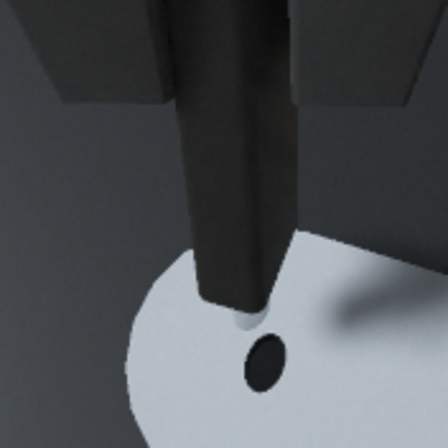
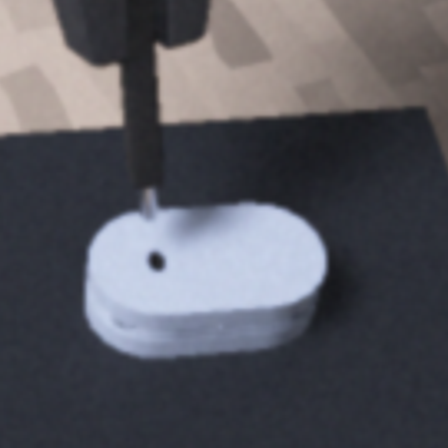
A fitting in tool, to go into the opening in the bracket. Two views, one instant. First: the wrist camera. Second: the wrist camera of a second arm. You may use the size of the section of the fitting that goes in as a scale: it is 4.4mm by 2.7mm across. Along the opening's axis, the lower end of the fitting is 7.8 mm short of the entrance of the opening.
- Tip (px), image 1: (251, 306)
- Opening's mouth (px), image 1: (265, 362)
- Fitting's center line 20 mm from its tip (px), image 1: (241, 139)
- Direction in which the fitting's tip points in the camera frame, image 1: [0.07, 0.55, 0.83]
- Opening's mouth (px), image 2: (156, 261)
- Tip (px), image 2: (148, 215)
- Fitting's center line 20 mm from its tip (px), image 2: (140, 98)
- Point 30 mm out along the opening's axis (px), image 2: (176, 127)
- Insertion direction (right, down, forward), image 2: [-0.04, 0.59, 0.80]
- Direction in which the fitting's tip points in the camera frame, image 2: [0.10, 0.83, 0.54]
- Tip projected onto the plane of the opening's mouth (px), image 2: (144, 248)
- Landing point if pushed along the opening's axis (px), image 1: (258, 322)

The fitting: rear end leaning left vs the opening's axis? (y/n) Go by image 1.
No

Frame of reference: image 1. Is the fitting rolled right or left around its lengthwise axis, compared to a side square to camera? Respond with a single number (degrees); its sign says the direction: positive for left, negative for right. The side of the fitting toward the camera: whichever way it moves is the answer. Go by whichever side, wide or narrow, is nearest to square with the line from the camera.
22

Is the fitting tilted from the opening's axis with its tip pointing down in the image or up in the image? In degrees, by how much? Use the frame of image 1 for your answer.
22 deg down

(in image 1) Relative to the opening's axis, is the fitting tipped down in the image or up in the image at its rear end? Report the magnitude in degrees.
22 deg up

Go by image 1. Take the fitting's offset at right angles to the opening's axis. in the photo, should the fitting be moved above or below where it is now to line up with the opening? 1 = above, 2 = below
2

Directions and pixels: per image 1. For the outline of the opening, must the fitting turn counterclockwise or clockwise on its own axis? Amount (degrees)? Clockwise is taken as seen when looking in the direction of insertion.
1 deg clockwise

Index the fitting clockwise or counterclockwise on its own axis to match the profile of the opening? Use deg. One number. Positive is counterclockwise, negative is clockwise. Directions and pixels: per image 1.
-1

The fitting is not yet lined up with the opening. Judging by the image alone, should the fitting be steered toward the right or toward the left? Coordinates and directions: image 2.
Toward the right

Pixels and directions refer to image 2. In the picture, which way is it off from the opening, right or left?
left
